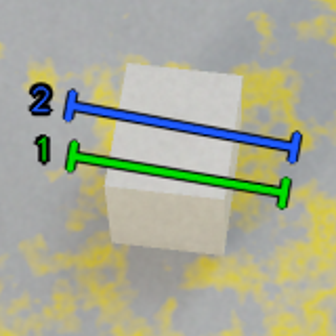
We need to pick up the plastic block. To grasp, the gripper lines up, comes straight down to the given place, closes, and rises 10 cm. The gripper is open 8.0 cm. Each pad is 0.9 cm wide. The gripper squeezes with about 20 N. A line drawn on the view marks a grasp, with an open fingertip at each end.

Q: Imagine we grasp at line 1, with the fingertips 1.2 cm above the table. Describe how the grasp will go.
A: It's held firmly, and lifts cleanly.
